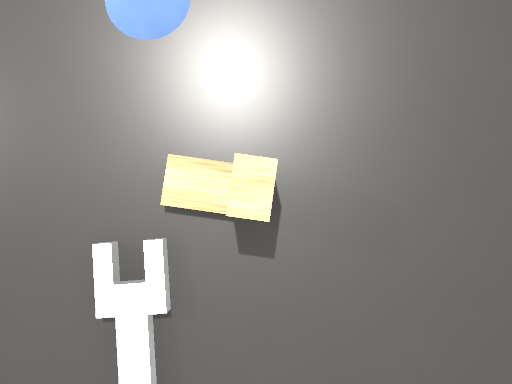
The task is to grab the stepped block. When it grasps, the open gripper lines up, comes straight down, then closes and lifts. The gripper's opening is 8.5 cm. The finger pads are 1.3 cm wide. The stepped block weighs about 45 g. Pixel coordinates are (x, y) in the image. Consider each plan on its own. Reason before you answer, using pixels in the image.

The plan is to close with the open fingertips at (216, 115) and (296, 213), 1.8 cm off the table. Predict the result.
Way in: clear.
The fingers overlap it by 4.5 cm from their tips.
They meet a corner or a slope.
That's too steep for friction to hold.
Answer: It slips out as the fingers close.

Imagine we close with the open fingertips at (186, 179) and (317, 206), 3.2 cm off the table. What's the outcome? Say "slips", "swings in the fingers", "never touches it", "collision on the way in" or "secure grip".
Way in: clear.
The fingers overlap it by 3.0 cm from their tips.
Width at the pads: 2.4 cm
Once gripped, the pads press on it head-on.
Weight: about 45 g
Center of mass: (237, 188), 1.1 cm horizontally from the middle of where it's gripped
The pads can hold that.
Answer: secure grip

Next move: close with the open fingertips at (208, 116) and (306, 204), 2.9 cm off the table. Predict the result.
Way in: clear.
The fingers overlap it by 3.3 cm from their tips.
They meet a corner or a slope.
That's too steep for friction to hold.
Answer: It slips out as the fingers close.

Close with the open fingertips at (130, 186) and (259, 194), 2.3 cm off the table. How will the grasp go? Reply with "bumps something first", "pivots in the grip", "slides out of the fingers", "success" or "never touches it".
Way in: a finger hits the stepped block at (260, 179).
Answer: bumps something first

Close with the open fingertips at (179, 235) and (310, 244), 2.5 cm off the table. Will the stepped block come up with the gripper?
Way in: clear.
Between the pads: nothing. They close 0.7 cm to the side of it.
Answer: No

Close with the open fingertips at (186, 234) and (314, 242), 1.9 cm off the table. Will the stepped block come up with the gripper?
Way in: clear.
Between the pads: nothing. They close 0.6 cm to the side of it.
Answer: No
